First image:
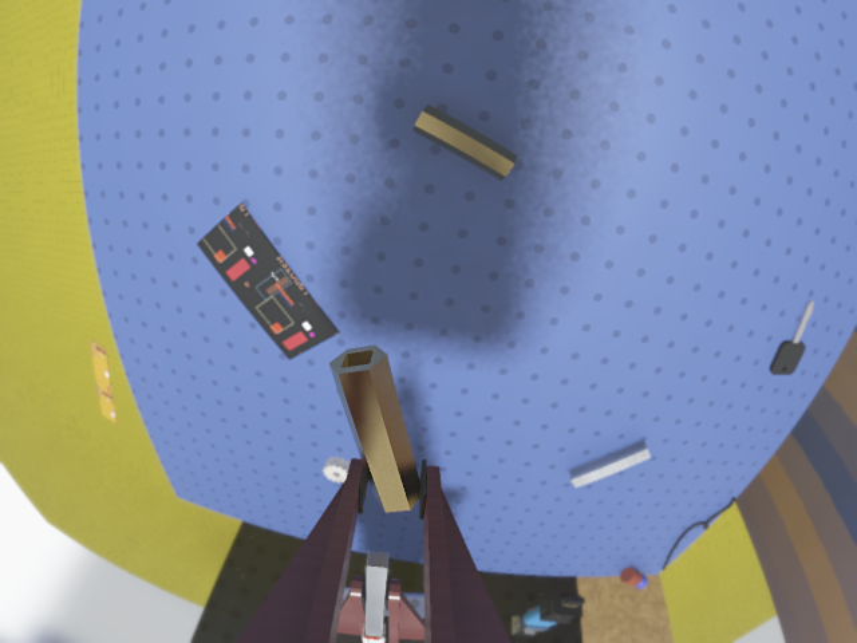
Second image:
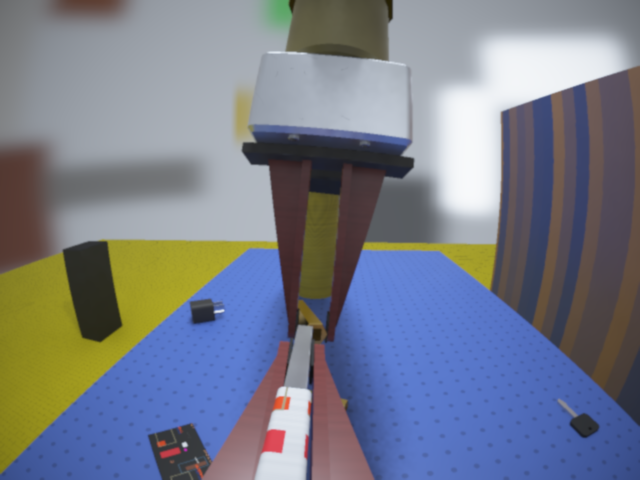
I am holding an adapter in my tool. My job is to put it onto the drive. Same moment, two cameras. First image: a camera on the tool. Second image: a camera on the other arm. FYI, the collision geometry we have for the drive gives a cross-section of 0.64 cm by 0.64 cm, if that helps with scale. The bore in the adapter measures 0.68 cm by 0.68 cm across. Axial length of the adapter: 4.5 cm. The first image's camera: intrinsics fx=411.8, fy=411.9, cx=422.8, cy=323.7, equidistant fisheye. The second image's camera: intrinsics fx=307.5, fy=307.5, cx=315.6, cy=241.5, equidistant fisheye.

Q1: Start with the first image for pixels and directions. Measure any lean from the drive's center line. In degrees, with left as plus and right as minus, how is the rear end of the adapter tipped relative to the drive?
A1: +16°
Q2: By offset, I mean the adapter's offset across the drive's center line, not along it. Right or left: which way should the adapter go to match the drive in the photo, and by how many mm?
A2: Left, 5 mm
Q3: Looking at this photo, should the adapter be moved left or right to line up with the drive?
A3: It should be moved left.
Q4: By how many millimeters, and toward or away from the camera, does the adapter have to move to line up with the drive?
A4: 9 mm toward the camera.
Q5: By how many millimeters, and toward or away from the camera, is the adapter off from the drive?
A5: 9 mm away from the camera.
